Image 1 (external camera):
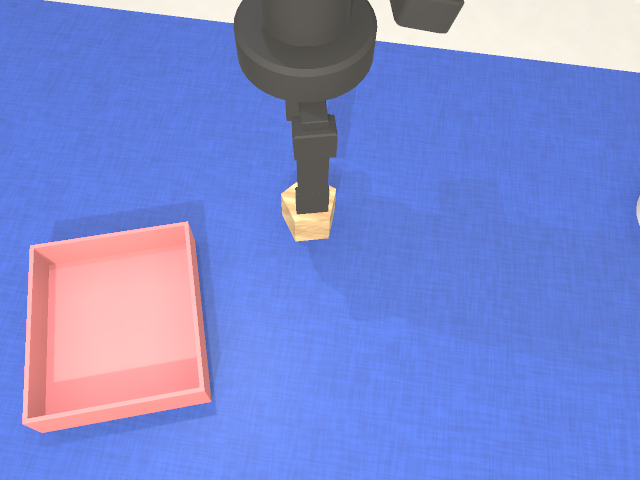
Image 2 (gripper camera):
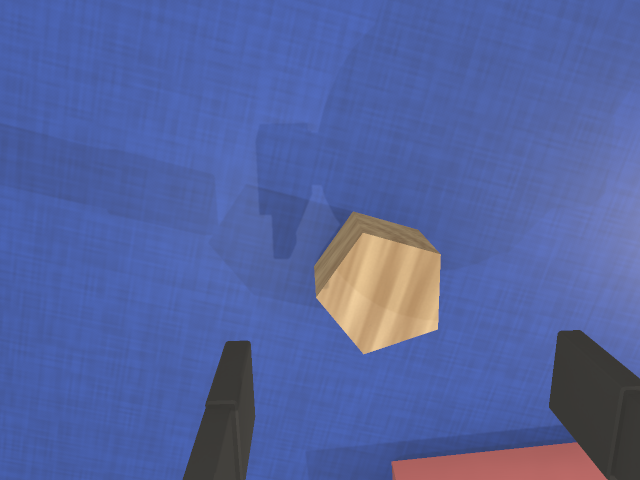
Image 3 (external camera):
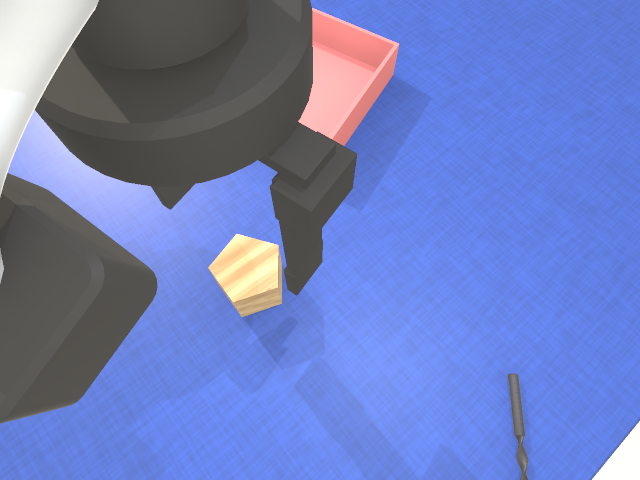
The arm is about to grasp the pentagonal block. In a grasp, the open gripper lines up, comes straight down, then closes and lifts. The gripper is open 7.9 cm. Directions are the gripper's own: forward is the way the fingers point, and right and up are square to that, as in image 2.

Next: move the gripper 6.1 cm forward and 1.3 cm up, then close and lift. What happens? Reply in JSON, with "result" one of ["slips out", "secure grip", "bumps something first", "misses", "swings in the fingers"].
{"result": "secure grip"}
